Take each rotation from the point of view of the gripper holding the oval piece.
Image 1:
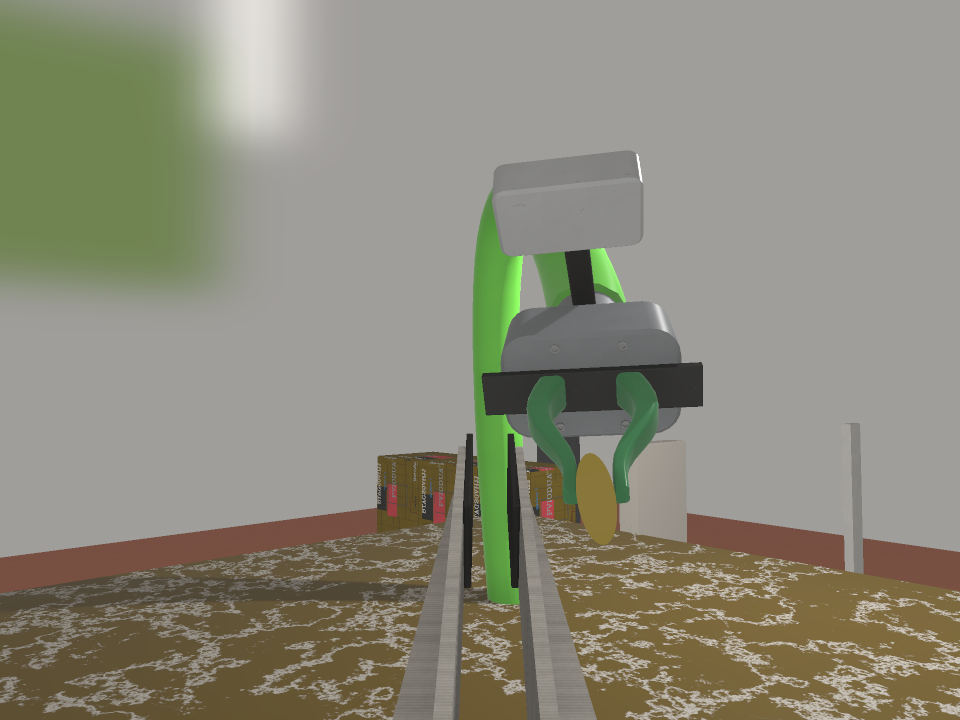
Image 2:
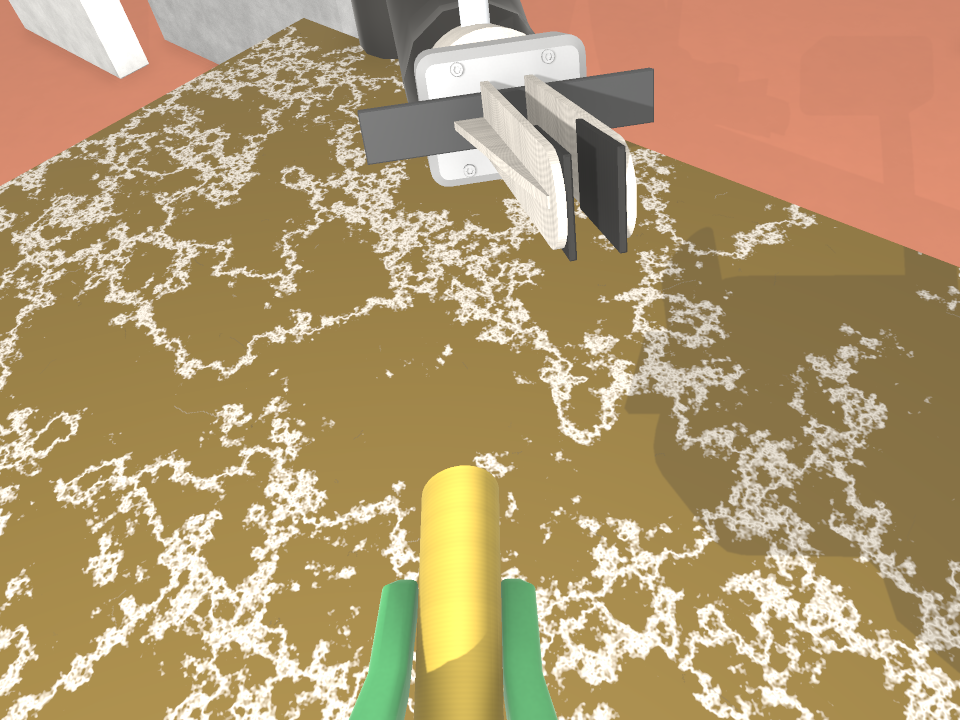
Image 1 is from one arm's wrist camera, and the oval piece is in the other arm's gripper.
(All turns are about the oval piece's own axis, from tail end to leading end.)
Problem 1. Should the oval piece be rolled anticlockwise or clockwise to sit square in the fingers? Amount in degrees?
anticlockwise, 7 deg

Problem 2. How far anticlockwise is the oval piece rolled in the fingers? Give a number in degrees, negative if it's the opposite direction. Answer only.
-7

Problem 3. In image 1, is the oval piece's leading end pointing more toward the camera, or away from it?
toward
